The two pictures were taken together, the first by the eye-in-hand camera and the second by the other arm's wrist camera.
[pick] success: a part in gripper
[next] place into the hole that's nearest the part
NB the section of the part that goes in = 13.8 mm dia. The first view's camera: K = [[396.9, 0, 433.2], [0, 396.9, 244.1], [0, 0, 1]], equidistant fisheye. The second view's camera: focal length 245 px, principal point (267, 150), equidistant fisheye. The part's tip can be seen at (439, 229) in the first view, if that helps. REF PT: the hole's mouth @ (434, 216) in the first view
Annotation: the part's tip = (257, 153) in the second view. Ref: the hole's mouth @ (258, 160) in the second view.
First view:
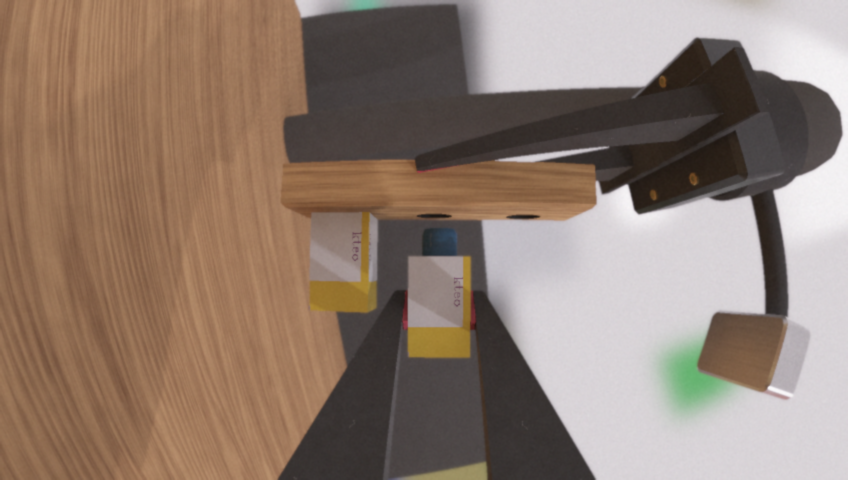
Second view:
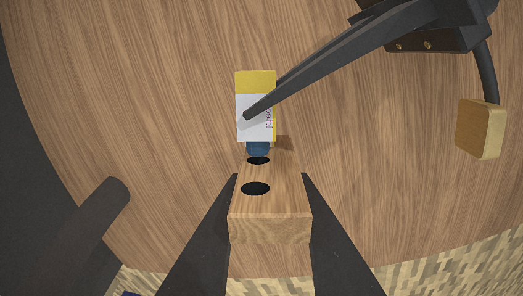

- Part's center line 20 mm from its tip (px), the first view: (439, 280)
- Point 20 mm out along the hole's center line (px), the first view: (434, 266)
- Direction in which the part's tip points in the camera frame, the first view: [0.01, -1.00, 0.08]
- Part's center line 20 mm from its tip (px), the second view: (257, 120)
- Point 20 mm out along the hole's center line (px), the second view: (257, 128)
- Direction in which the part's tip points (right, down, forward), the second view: [0.01, 0.94, 0.35]
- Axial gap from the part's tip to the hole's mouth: 5 mm
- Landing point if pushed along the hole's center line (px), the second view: (258, 161)
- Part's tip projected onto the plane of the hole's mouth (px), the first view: (439, 216)
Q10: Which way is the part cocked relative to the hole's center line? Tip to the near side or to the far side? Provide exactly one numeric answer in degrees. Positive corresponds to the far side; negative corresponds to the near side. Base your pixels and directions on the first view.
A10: 0
